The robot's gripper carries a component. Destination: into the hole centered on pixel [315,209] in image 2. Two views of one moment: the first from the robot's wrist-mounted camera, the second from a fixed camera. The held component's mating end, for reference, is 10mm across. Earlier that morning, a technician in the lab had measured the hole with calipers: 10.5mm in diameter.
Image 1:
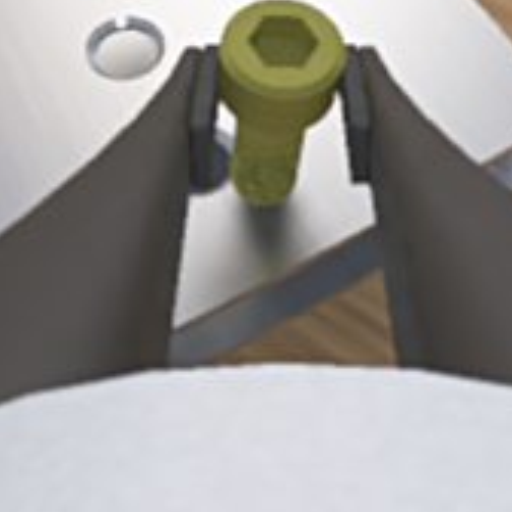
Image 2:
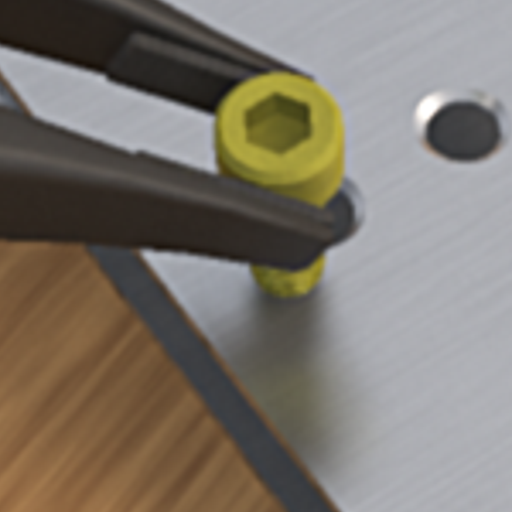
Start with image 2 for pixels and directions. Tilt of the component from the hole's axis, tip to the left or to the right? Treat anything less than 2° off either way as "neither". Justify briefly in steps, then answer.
Tip at (287, 264)
30 mm back along its center line: (278, 133)
If it were straight, that would be at (281, 114)
The difference has a component of 3.7 px to the left
At about 8.44 px/mm, that's 3.7 / 8.44 = 0.4 mm
Its top leans asin(0.4 / 30) = 1° that way, so its tip points to the right
Answer: neither

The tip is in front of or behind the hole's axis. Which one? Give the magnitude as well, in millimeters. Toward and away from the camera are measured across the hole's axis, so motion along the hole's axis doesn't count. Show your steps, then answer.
Image 2: tip at (287, 264), hole at (315, 209)
Image 1: tip at (263, 176), hole at (196, 159)
Let g be the gap along the axis, d the offset away from image 2's camera, and s the offset to the right in image 2
s ≈ -3.8 mm
In image 2 it looks -6.8 mm out along the axis: 0.6 g + 0.8 d + 0.01 s = -6.8
In image 1 it looks 9.2 mm across the axis (right is positive): -0.98 d + 0.18 s = 9.2
Solving: g = 2.2 mm, d = -10.1 mm
Answer: In front, 10.1 mm

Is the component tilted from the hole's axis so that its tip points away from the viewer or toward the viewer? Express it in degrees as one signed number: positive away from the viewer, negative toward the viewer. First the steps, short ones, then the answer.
If it were straight, the component would be seen about 36° from end-on
It's seen about 30° from end-on
Its top leans 36 - 30 = 6° toward the viewer, so its tip points away from the viewer
Answer: 6
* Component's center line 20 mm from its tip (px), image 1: (275, 98)
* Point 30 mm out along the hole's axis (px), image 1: (181, 32)
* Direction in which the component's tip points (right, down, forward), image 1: [-0.09, 0.63, 0.77]
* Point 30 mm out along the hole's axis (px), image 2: (312, 59)
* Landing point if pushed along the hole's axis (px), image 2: (287, 274)
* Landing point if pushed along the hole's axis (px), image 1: (263, 184)
